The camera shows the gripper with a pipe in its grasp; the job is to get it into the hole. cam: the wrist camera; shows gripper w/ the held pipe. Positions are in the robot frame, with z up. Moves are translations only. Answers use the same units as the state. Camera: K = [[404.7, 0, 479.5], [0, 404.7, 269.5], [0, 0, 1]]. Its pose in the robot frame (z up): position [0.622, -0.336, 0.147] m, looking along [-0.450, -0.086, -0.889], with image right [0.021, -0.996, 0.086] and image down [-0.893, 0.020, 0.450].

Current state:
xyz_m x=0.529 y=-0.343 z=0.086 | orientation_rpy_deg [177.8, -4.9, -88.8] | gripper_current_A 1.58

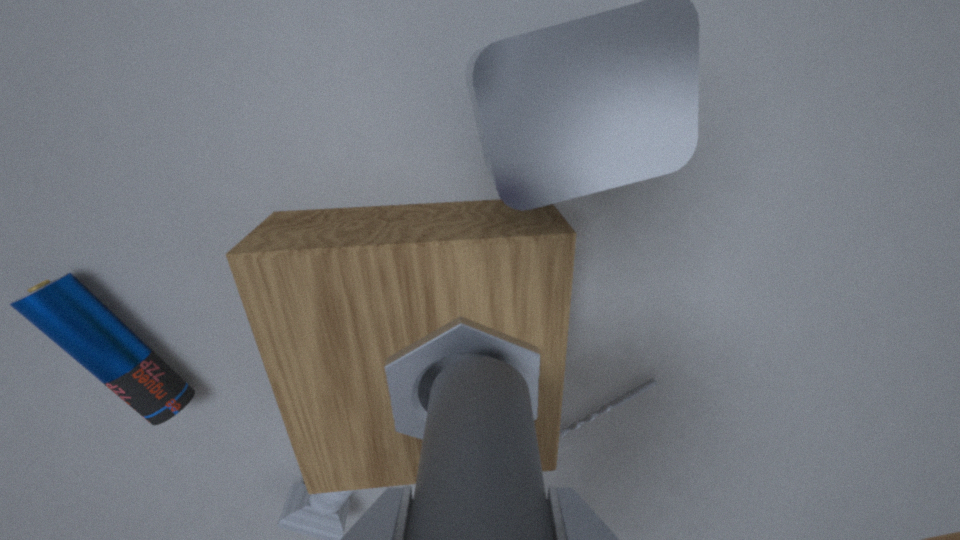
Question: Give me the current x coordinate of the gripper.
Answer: 0.529 m
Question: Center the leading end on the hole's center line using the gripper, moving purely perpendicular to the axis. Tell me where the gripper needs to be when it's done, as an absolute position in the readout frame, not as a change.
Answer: x=0.524 y=-0.339 z=0.086
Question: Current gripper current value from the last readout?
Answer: 1.58 A
